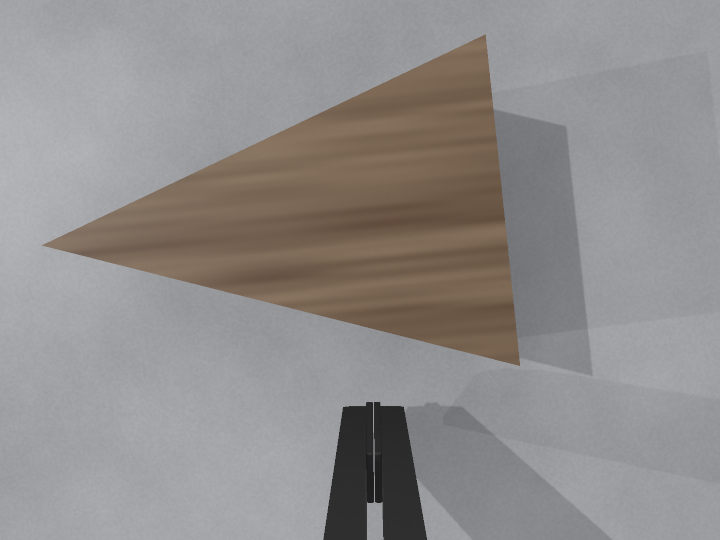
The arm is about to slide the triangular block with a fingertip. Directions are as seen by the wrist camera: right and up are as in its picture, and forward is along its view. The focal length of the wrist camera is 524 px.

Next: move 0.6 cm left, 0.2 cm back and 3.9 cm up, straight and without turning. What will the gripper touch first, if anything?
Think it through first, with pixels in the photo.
Path of the gripper's tip: (373, 425) to (347, 245)
Height above the table: 1.6 cm to 1.9 cm
After 1.8 cm, a finger hits the triangular block at (391, 325).
Answer: The triangular block

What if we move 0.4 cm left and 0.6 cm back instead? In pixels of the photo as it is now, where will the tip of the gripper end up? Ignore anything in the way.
(353, 433)
